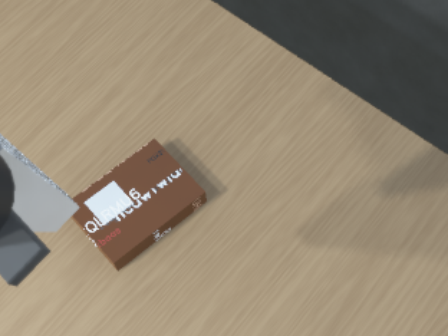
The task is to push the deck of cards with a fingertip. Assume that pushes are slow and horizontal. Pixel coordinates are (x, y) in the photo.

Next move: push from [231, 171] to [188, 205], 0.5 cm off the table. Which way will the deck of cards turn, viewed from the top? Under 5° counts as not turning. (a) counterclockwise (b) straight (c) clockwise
c
